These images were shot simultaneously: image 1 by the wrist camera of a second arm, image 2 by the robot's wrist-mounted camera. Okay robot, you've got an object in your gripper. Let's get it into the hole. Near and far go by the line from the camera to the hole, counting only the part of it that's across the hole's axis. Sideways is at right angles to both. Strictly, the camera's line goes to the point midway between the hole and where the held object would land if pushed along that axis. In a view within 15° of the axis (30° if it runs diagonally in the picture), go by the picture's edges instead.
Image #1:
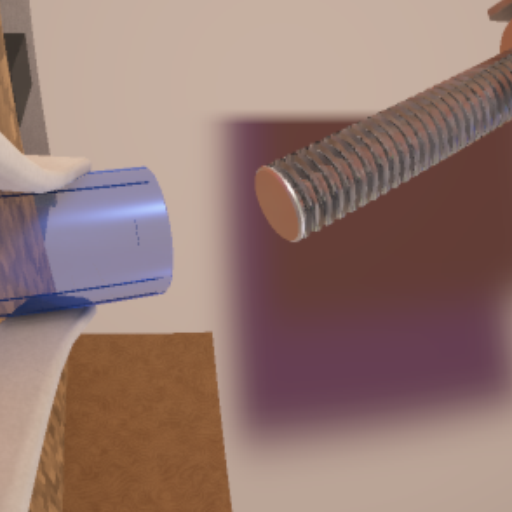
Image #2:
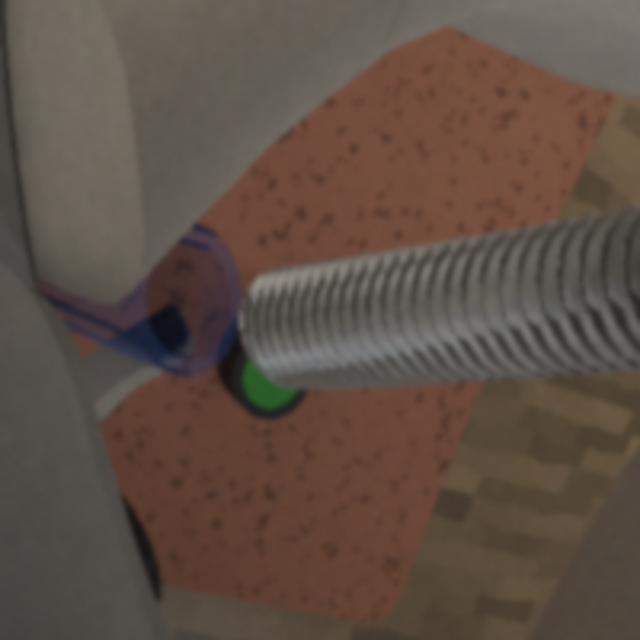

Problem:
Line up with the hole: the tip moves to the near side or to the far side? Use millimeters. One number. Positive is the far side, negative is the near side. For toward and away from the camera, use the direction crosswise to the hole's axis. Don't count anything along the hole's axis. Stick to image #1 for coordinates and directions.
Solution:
1
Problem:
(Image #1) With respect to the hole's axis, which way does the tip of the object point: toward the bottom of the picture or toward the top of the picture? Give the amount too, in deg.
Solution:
15.7° down
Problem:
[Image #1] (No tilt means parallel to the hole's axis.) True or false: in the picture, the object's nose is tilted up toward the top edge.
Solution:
False
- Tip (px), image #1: [275, 205]
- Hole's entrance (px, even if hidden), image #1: [152, 230]
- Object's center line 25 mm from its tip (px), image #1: [358, 164]
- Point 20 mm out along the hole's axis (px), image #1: [236, 217]
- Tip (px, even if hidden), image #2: [285, 328]
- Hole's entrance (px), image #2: [189, 300]
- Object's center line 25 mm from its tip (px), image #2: [368, 320]
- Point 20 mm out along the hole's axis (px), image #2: [256, 321]
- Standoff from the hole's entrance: 30 mm
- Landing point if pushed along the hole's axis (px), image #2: [183, 296]
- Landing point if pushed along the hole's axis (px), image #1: [152, 224]
